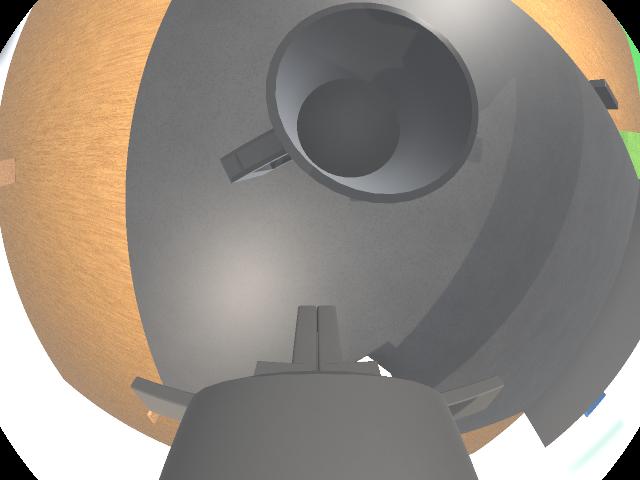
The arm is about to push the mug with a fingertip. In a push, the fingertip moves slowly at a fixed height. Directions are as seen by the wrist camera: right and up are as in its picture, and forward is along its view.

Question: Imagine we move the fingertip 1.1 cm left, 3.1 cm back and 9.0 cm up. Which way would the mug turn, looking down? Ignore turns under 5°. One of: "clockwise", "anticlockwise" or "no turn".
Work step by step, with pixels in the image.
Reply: The push goes from [316, 315] to [288, 108].
In the image, it goes mostly up.
The center of mass is at [349, 120]. Projected to the push's height, it's at [362, 104].
The push's line passes left of the center of mass.
Pushing up, left of the center of mass, turns it clockwise.
Answer: clockwise
